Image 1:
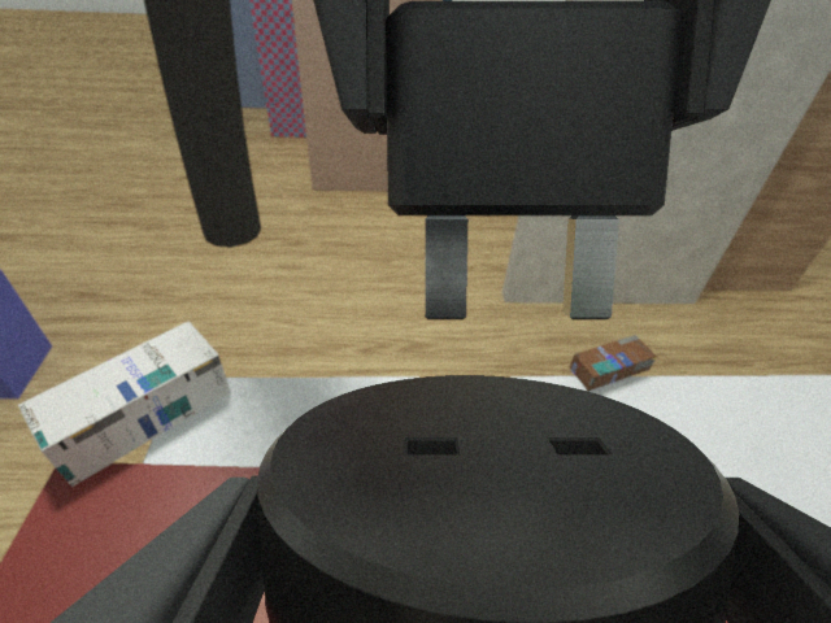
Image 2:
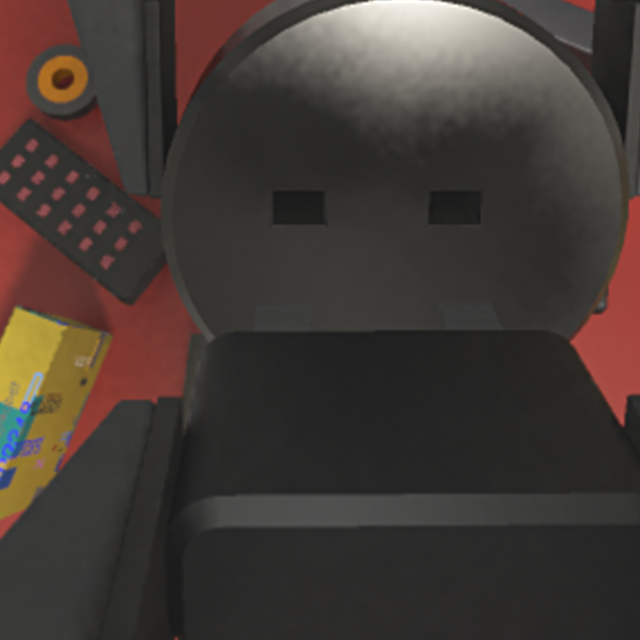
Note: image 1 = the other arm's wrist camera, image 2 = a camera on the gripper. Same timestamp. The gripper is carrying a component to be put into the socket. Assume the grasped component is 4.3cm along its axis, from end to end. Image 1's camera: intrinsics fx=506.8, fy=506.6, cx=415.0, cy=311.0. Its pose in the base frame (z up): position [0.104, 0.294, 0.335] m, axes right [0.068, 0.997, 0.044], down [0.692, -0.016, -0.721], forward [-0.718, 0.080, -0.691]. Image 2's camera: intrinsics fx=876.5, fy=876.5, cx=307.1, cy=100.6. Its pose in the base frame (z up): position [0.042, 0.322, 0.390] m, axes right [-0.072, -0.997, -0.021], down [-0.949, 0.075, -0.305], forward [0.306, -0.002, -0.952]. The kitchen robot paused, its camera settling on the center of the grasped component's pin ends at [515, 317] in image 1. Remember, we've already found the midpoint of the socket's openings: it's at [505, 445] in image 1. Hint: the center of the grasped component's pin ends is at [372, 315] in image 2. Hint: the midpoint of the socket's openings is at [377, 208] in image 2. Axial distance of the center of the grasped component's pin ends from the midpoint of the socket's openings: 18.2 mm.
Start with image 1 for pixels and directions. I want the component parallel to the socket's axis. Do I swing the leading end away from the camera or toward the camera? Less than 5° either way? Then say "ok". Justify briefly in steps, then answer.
If it were straight, the component would be seen about 79° from end-on
It's seen about 78° from end-on
Its rear end leans 79 - 78 = 1° toward the camera, so its leading end points away from the camera
So: ok
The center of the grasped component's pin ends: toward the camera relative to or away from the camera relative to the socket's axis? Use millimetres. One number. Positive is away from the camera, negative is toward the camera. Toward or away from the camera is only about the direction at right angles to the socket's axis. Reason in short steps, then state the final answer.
Image 1: leading end at [515, 317], socket at [505, 445]
Image 2: leading end at [372, 315], socket at [377, 208]
Let g be the gap along the axis, d the offset away from image 1's camera, and s the offset to the right in image 1
s ≈ 0.8 mm
In image 1 it looks 19.4 mm out along the axis: 0.9 g + 0.43 d = 19.4
In image 2 it looks 12.4 mm out along the axis: 0.39 g + 0.83 d - 0.41 s = 12.4
Solving: g = 18.3 mm, d = 6.7 mm
So: 6.7
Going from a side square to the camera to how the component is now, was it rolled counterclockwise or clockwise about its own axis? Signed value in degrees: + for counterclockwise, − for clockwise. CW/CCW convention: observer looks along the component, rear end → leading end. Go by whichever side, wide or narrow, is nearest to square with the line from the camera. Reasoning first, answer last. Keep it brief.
Across its leading end, its midline runs from [424, 317] to [606, 317]
Square to the camera, that would run from [426, 314] to [611, 321]
So it's rolled about 11° counterclockwise
So: 11
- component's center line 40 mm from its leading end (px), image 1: [526, 38]
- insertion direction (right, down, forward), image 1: [0.00, 0.98, 0.19]
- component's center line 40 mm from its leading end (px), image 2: [421, 567]
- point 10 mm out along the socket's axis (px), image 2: [385, 237]
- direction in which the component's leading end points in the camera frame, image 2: [-0.02, -0.25, 0.97]
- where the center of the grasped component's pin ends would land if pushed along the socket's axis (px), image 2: [360, 252]
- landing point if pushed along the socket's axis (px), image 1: [511, 427]
